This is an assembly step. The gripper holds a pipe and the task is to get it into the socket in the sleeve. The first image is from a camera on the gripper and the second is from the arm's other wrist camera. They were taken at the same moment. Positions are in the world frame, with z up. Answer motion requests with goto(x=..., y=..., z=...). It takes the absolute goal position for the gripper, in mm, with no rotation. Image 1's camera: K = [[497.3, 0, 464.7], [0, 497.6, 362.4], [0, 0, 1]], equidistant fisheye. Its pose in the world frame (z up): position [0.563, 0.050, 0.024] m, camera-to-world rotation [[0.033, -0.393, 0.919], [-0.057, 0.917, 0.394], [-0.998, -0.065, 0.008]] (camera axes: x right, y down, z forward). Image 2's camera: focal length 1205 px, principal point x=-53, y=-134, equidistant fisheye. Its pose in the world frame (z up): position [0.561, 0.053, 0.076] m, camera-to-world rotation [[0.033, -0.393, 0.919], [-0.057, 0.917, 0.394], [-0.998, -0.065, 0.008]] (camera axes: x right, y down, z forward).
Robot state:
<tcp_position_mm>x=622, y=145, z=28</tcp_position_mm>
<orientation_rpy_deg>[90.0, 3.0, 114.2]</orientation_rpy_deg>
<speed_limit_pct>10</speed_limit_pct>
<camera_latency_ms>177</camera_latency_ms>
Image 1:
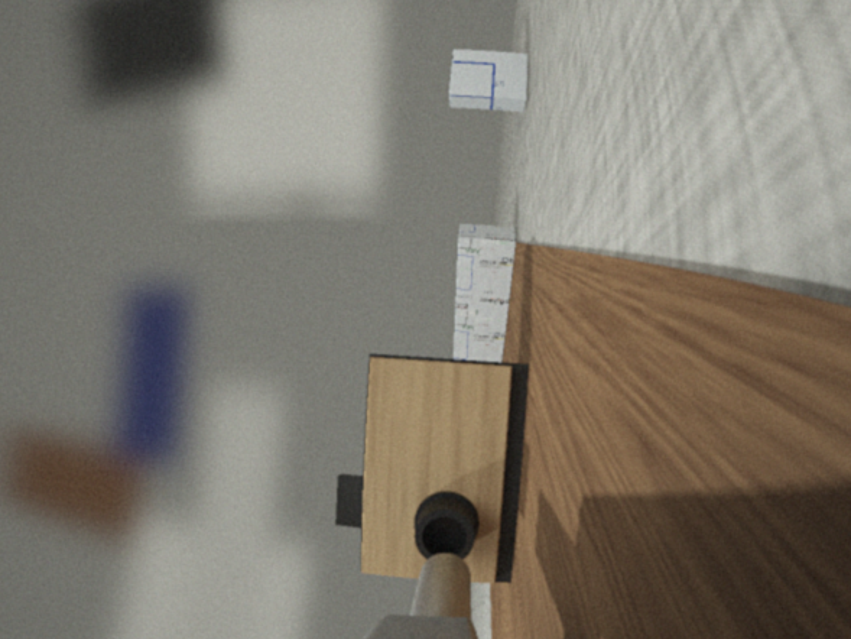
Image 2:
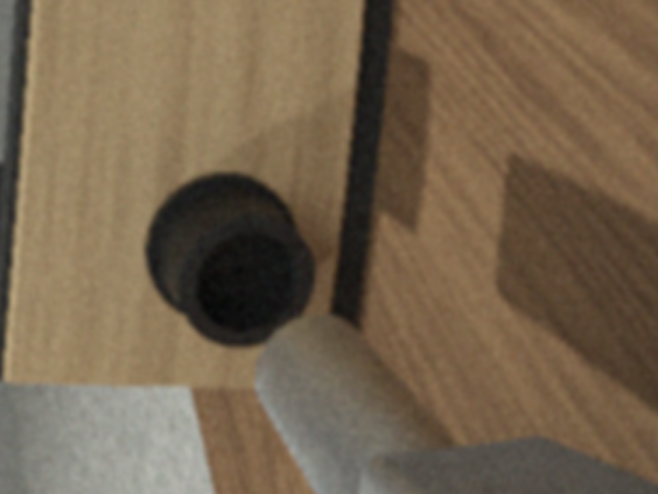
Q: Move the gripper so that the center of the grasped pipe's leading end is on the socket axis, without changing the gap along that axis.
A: goto(x=623, y=143, z=30)
